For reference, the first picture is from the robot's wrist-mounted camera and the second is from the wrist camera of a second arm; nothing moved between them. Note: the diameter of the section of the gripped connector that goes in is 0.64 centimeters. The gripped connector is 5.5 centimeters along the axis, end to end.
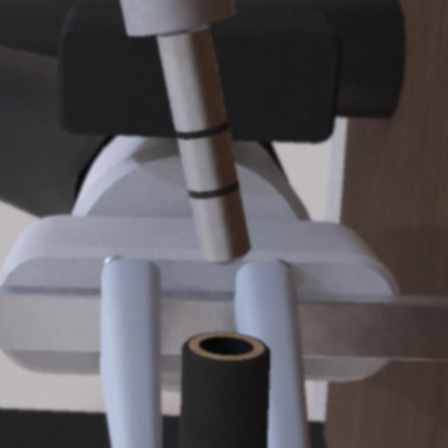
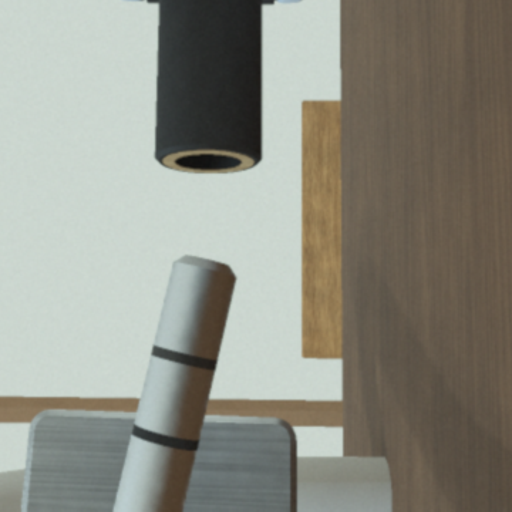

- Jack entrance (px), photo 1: [226, 346]
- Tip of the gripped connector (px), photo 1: [227, 258]
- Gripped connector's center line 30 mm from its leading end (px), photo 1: [181, 23]
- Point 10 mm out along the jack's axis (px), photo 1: [228, 267]
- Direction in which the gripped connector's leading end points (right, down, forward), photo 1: [0.20, 0.96, 0.19]
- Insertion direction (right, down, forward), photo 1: [-0.02, 0.99, 0.11]
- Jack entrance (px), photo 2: [208, 162]
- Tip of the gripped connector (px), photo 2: [207, 260]
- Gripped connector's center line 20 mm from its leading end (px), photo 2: [158, 468]
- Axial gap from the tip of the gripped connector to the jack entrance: 10 mm
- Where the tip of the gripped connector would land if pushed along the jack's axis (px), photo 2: [208, 155]
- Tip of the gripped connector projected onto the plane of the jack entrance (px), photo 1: [225, 339]
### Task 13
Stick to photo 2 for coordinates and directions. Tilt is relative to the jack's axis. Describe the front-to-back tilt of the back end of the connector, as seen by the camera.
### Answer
Leaning away from the camera
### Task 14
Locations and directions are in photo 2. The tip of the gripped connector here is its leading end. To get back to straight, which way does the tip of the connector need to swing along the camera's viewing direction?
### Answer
Away from the camera
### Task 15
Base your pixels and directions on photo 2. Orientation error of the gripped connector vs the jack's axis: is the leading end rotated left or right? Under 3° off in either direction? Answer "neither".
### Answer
Right
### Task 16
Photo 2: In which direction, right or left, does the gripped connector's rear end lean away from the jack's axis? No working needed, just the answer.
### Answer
Left
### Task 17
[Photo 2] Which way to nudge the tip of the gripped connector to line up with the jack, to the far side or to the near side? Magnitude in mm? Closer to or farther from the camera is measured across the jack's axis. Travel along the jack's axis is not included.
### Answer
Far side, 2 mm
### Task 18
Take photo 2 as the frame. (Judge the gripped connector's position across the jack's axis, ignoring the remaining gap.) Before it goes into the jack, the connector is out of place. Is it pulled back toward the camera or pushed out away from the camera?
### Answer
Pulled back
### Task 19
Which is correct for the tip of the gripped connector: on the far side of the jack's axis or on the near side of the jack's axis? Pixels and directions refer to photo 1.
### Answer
Far side
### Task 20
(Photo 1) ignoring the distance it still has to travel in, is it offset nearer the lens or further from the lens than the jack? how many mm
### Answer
further from the lens, 2 mm
